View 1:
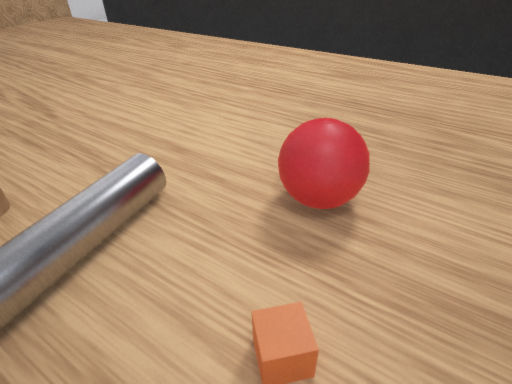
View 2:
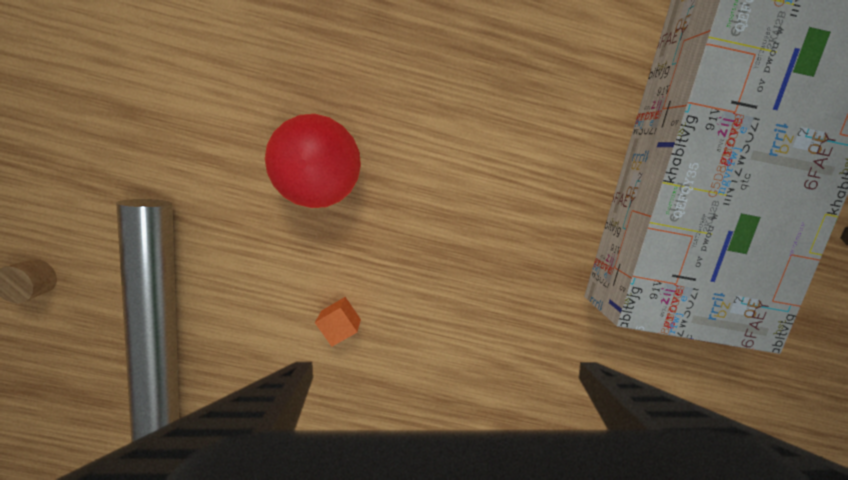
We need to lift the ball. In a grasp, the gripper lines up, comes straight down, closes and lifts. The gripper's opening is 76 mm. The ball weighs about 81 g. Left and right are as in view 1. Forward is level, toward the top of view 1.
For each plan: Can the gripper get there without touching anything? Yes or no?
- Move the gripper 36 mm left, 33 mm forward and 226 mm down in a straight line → No
